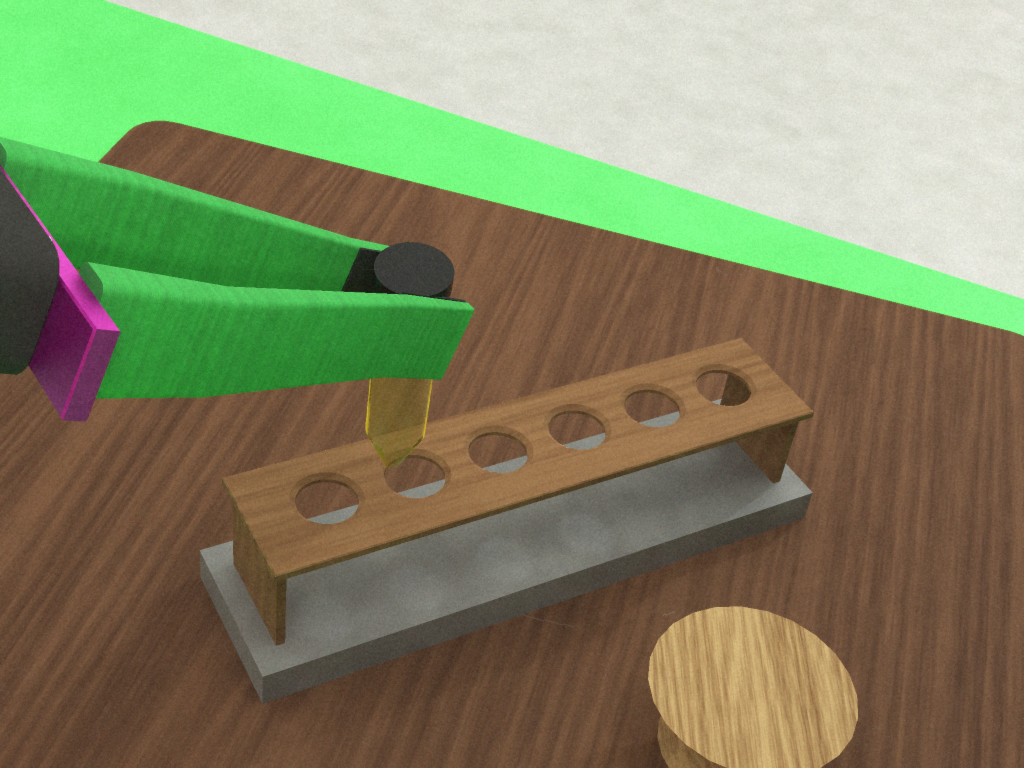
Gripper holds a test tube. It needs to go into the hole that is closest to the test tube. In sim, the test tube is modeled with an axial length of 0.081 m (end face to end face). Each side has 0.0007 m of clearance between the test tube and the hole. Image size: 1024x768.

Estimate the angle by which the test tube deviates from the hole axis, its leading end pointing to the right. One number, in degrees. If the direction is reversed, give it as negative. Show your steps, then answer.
Leading end at (391, 462)
50 mm back along its center line: (404, 349)
If it were straight, that would be at (401, 336)
The difference has a component of 4.2 px to the right
At about 3.52 px/mm, that's 4.2 / 3.52 = 1.2 mm
Its top leans asin(1.2 / 50) = 1° that way, so its leading end points to the left
Answer: -1
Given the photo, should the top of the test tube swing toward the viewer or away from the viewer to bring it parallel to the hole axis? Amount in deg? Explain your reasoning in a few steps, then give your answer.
If it were straight, the test tube would be seen about 47° from end-on
It's seen about 40° from end-on
Its top leans 47 - 40 = 7° toward the viewer, so its leading end points away from the viewer
Answer: 7 degrees away
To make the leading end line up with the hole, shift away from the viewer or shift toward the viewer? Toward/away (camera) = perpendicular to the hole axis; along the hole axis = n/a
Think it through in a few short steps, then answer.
Leading end at (391, 462), hole at (415, 473)
Gap along the axis ≈ 8.2 mm
Pushed straight in, it lands at (389, 482)
Its miss has a component of 11.1 px toward the viewer
Scale that way ≈ 2.22 px/mm
Offset = 11.1 / 2.22 = 5.0 mm
Answer: away
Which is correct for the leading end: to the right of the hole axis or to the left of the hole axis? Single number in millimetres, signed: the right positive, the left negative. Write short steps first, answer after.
Leading end at (391, 462), hole at (415, 473)
Gap along the axis ≈ 8.2 mm
Pushed straight in, it lands at (389, 482)
Its miss has a component of 24.5 px to the left
Scale that way ≈ 3.21 px/mm
Offset = 24.5 / 3.21 = 7.6 mm
Answer: -7.6
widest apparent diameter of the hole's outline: 61 px
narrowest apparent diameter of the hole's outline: 42 px
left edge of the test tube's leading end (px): (384, 462)
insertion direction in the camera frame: [-0.11, 0.76, 0.64]
